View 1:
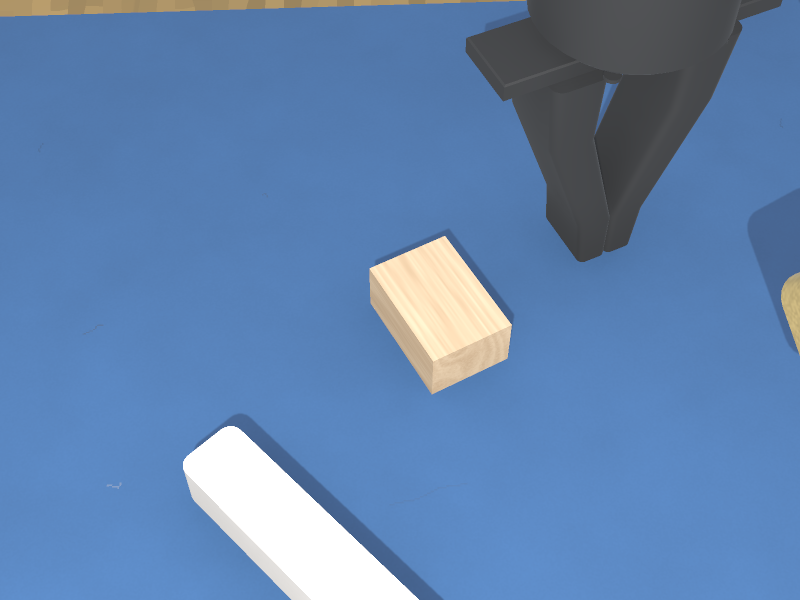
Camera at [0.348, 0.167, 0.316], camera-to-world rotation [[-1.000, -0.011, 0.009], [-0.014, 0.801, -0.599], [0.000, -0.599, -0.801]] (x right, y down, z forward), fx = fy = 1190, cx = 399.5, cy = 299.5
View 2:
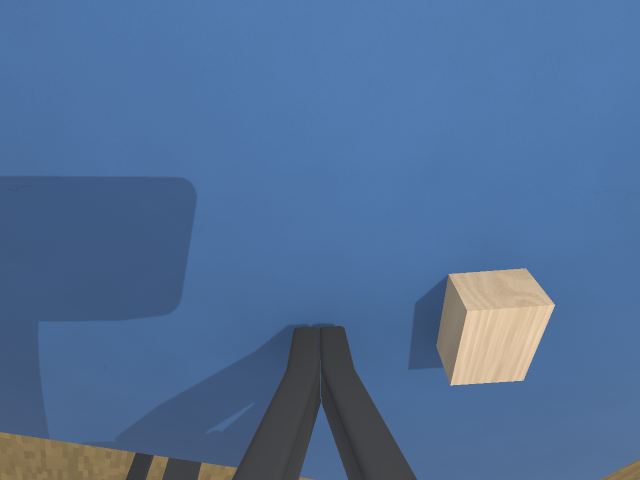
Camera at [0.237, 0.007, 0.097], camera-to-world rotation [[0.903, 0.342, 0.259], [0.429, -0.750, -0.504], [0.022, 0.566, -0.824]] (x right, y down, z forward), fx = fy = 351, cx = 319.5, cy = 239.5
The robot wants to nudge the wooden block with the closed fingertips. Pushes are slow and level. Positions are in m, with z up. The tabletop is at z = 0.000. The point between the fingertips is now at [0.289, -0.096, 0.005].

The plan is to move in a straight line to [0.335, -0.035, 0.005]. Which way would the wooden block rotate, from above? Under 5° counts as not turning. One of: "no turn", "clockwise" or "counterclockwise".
clockwise

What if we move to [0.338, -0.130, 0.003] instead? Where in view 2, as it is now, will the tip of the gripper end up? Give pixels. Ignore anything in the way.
[380, 411]

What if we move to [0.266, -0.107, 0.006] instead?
[256, 350]

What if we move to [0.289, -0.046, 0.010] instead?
[387, 264]
